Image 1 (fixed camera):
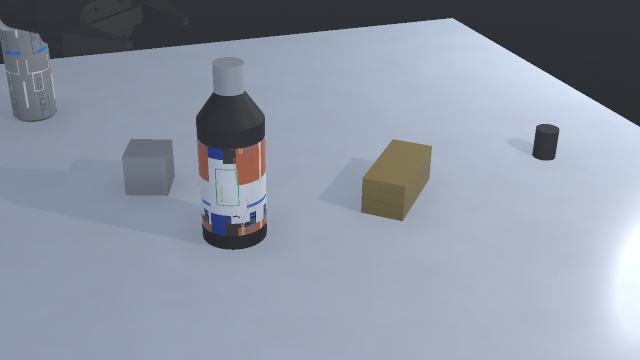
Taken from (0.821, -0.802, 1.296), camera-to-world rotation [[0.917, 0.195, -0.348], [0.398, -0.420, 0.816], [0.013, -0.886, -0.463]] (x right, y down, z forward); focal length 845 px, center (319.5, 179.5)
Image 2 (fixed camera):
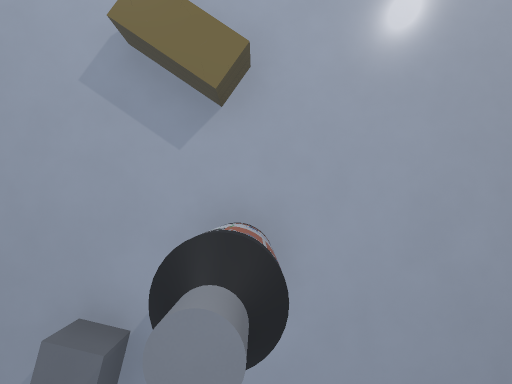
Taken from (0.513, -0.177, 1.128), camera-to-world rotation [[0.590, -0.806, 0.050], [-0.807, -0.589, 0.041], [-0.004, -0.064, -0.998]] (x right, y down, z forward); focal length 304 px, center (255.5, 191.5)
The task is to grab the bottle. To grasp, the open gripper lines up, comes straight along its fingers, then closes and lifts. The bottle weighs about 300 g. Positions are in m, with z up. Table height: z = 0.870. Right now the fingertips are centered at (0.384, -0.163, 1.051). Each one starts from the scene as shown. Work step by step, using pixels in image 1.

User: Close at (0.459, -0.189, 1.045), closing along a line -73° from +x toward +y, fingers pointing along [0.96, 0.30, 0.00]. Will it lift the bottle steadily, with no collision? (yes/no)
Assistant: Open fingertips: (206, 74) and (225, 46)
Their height above the table: 0.175 m
Way in: clear.
The fingers overlap it by 0.003 m from their tips.
They meet a corner or a slope.
That's too steep for friction to hold.
Answer: no

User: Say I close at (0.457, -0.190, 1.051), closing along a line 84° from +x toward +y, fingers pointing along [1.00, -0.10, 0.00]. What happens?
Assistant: Open fingertips: (187, 65) and (237, 41)
Their height above the table: 0.181 m
Way in: clear.
Between the pads: nothing. They close 0.004 m to the side of it.
Answer: The fingers miss it, and close on air.
